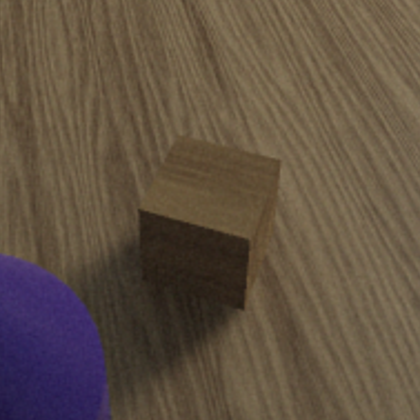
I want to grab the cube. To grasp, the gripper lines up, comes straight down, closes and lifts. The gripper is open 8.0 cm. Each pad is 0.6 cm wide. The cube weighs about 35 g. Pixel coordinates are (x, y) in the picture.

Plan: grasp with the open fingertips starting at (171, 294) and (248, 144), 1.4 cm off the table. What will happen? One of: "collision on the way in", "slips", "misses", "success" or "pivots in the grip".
success
